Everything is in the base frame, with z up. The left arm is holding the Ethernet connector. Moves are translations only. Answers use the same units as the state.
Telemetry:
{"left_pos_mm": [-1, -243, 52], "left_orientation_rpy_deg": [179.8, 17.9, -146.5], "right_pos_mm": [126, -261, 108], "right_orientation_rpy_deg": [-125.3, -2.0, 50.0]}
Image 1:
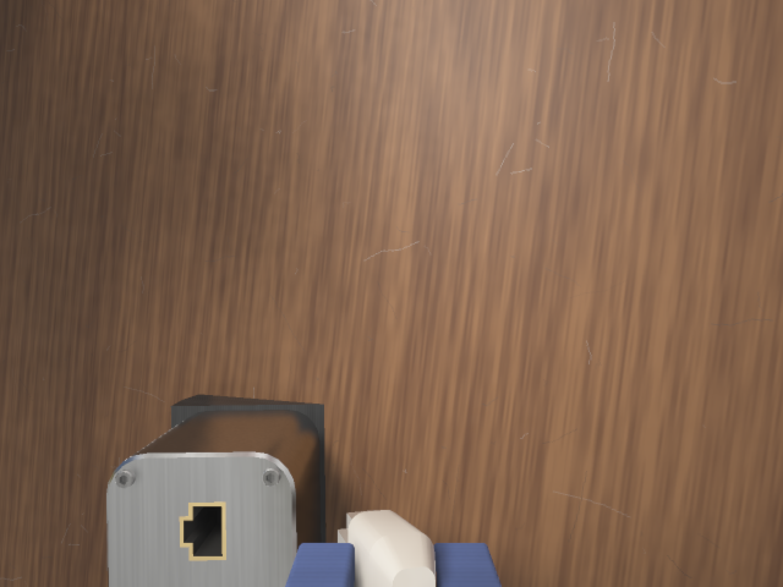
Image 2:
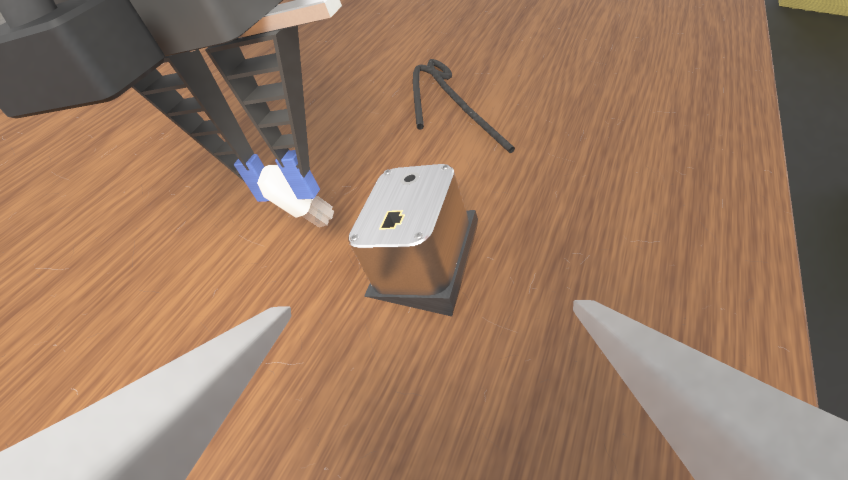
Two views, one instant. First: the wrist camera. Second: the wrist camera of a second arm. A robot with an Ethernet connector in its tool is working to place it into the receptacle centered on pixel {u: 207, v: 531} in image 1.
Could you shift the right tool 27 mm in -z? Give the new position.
[126, -261, 81]
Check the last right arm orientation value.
[-125.3, -2.0, 50.0]
